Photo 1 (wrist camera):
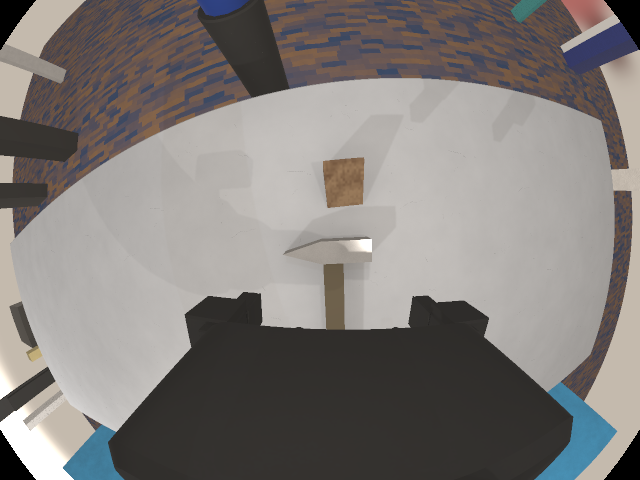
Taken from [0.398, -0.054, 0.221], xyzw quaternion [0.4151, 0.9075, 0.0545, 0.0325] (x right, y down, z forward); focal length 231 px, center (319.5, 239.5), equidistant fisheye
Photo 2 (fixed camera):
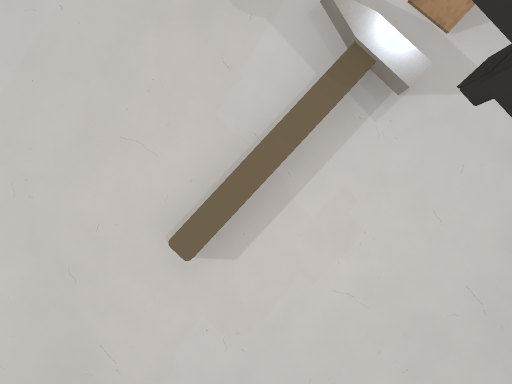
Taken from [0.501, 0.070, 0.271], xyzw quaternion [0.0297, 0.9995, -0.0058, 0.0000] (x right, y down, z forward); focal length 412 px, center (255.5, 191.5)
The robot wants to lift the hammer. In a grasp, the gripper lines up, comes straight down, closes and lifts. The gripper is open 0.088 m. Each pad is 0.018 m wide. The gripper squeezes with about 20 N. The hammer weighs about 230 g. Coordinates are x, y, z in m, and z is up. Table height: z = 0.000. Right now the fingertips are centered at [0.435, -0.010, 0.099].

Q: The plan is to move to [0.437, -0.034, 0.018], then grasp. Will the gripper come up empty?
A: Yes.
